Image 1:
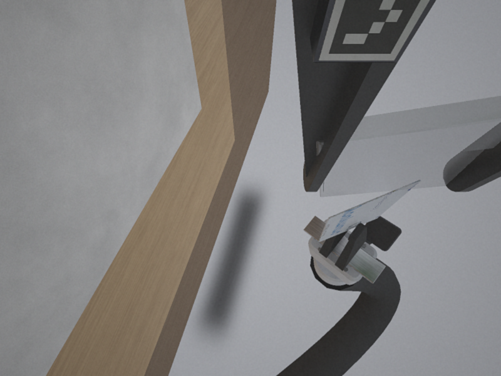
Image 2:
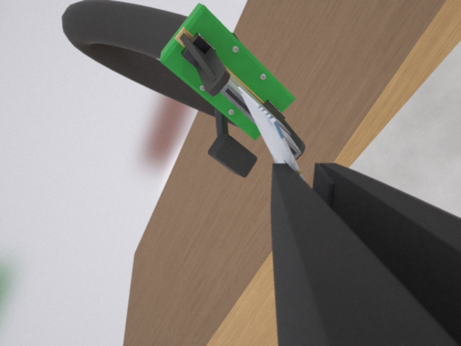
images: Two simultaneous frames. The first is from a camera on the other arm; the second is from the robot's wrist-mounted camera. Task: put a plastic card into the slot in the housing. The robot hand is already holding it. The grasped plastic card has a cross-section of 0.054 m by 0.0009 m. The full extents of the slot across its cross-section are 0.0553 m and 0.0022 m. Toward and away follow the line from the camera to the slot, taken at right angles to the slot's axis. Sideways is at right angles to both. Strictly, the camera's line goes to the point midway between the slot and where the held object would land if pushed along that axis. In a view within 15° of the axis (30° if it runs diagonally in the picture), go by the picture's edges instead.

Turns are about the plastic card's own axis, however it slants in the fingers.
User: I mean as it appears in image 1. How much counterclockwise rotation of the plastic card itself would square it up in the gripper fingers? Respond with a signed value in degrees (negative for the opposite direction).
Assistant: +27.3

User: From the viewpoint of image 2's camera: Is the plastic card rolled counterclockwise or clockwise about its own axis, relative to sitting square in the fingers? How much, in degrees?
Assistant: 27.3° counterclockwise

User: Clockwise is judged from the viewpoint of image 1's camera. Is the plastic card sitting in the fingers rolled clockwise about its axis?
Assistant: yes

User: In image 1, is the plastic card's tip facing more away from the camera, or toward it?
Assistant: toward
